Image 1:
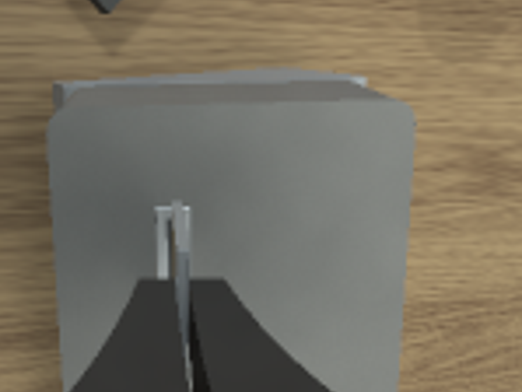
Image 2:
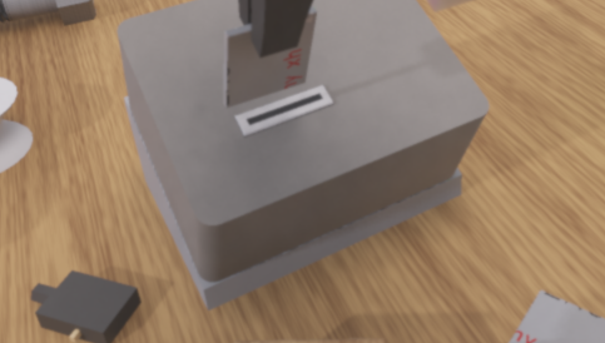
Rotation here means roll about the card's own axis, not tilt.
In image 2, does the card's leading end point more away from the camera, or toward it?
away

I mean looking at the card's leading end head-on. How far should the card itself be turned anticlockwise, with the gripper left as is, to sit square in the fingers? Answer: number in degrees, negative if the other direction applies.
0.0
